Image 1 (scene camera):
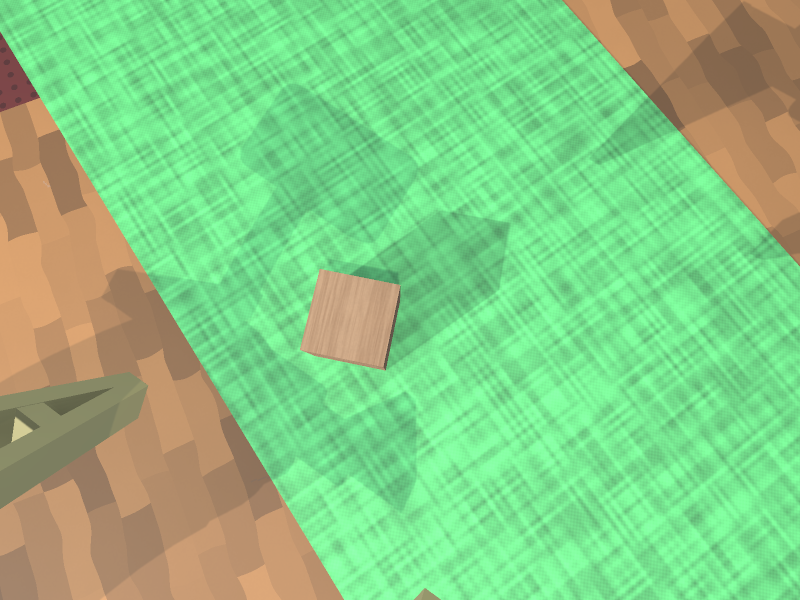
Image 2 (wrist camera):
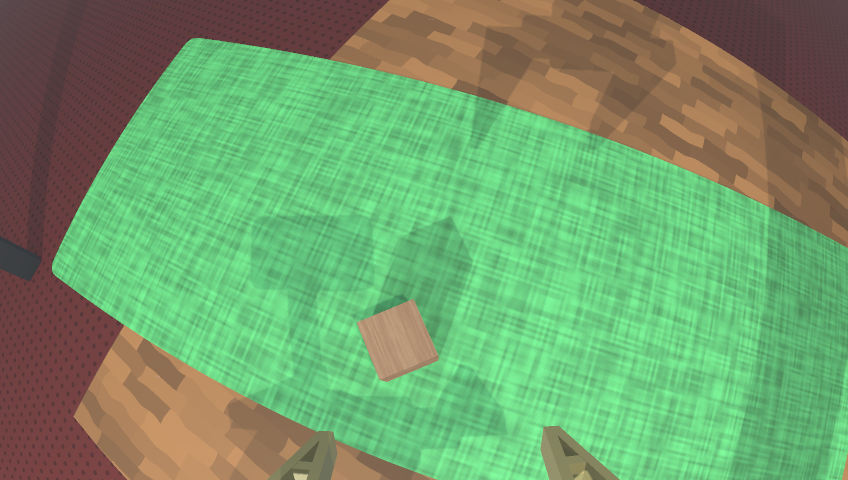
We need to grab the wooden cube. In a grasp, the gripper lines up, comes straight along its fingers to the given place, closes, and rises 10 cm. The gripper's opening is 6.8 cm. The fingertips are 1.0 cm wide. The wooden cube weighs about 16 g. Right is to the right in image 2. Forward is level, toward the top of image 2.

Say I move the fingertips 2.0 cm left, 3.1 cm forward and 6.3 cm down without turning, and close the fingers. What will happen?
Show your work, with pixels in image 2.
Open fingertips: [325, 365] and [467, 364]
Their height above the table: 2.8 cm
Way in: clear.
The fingers overlap it by 0.6 cm from their tips.
They meet a corner or a slope.
That's too steep for friction to hold.
Answer: It slips out of the fingers as they lift.

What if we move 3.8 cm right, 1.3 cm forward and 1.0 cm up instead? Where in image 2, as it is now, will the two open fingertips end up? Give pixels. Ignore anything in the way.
[452, 406] and [656, 388]

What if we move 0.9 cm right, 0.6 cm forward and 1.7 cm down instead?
[370, 424] and [555, 417]
